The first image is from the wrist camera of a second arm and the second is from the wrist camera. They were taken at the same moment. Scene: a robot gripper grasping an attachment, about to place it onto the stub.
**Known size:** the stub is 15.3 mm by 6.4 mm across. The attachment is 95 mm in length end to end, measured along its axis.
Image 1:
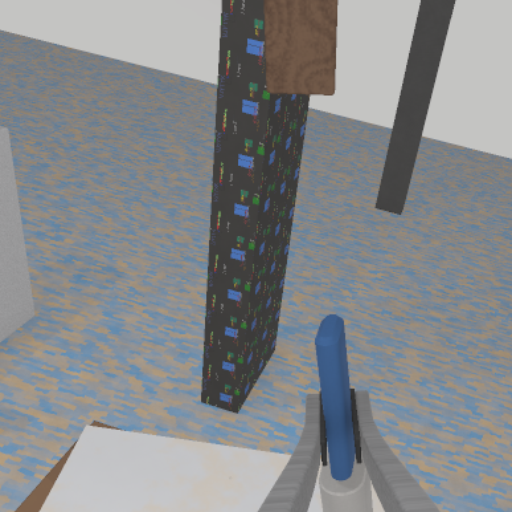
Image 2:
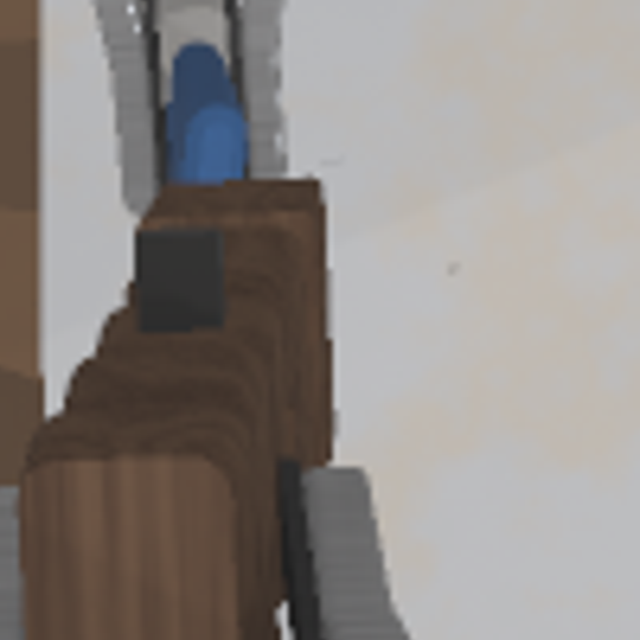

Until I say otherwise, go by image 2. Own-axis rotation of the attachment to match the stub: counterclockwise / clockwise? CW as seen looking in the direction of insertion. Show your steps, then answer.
Across its leading end, its midline runs from (166, 316) to (330, 310)
Matched to the stub, that would run from (166, 302) to (329, 324)
So it's rolled about 10° counterclockwise
Answer: Clockwise

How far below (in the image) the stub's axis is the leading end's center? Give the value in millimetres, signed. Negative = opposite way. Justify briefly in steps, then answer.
Leading end at (248, 313), stub at (213, 179)
Gap along the axis ≈ 61.8 mm
Pushed straight on, it lands at (213, 175)
Its miss has a component of 4.1 px up in the image
Scale that way ≈ 9.34 px/mm
Offset = 4.1 / 9.34 = 0.4 mm
Answer: -0.4

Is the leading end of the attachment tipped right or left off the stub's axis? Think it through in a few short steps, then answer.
Leading end at (248, 313)
50 mm back along its center line: (201, 444)
If it were straight, that would be at (291, 487)
The difference has a component of 90.2 px left
At about 14.88 px/mm, that's 90.2 / 14.88 = 6.1 mm
Its back end leans asin(6.1 / 50) = 7° that way, so its leading end points right
Answer: Right

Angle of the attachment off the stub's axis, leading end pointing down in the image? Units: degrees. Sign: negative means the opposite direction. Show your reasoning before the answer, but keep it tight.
Leading end at (248, 313)
50 mm back along its center line: (201, 444)
If it were straight, that would be at (291, 487)
The difference has a component of 42.9 px up in the image
At about 14.38 px/mm, that's 42.9 / 14.38 = 3.0 mm
Its back end leans asin(3.0 / 50) = 3° that way, so its leading end points down in the image
Answer: 3

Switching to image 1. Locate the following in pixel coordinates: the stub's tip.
(329, 325)

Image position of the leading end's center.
(302, 81)

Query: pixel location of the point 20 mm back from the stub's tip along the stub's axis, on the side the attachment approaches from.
(321, 257)

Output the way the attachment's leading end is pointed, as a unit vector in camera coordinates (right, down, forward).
[-0.04, 0.83, 0.56]

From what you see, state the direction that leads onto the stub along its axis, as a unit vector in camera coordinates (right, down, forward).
[0.08, 0.86, 0.50]

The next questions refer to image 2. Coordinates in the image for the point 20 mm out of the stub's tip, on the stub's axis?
(222, 218)

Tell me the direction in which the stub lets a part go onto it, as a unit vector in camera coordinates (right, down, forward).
[-0.08, -0.17, 0.98]

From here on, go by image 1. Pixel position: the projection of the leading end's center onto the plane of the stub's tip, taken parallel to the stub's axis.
(328, 326)

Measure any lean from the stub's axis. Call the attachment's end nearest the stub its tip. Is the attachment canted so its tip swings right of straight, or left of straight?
Left
